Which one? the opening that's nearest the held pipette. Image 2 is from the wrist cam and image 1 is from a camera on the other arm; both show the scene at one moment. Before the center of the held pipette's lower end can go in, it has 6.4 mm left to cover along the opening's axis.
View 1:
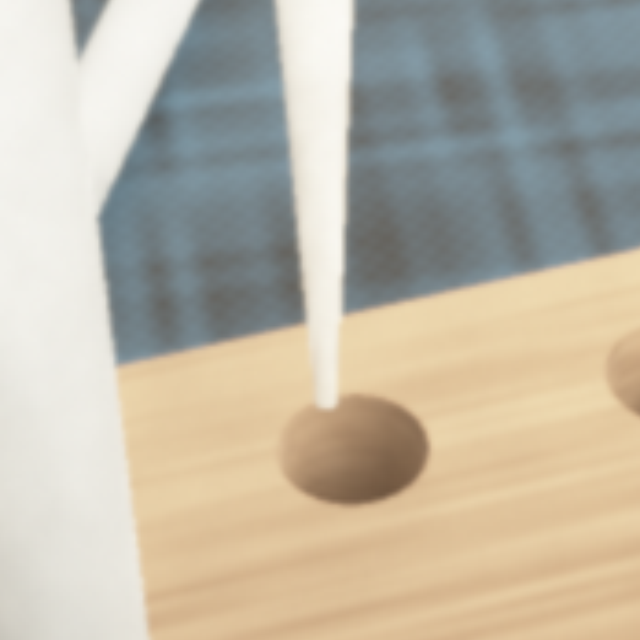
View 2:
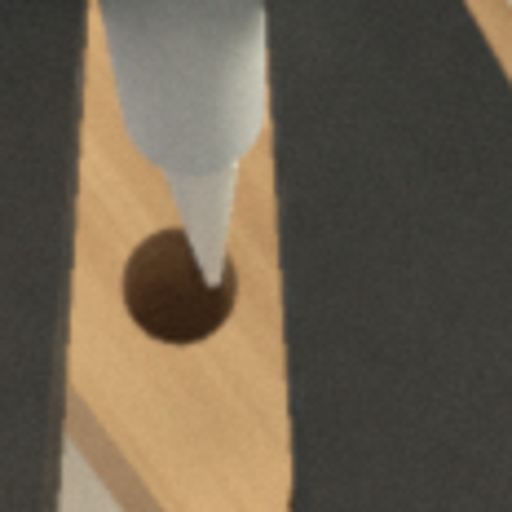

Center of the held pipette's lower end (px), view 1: (325, 401)
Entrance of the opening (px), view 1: (352, 448)
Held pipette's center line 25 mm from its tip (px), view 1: (315, 59)
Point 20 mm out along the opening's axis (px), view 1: (343, 203)
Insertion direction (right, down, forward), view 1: [0.04, 0.70, 0.71]
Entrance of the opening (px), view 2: (179, 285)
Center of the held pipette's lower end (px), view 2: (213, 276)
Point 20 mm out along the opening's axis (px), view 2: (180, 235)
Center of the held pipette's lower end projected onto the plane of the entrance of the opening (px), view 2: (212, 291)
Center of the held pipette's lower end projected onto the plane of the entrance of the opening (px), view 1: (329, 475)

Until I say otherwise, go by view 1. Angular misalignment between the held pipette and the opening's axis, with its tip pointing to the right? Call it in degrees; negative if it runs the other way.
-1

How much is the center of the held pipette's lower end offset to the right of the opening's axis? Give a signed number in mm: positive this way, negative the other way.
-1.5

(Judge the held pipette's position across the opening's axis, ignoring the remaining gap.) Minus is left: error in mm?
-1.5 mm

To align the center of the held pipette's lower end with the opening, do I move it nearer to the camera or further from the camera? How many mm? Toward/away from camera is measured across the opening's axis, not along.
Further, 2.2 mm

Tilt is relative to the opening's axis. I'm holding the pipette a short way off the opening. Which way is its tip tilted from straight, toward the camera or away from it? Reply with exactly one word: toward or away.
toward

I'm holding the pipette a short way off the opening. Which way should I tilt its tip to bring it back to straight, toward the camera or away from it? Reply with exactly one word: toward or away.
away

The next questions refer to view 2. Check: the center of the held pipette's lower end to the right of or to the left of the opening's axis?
Right
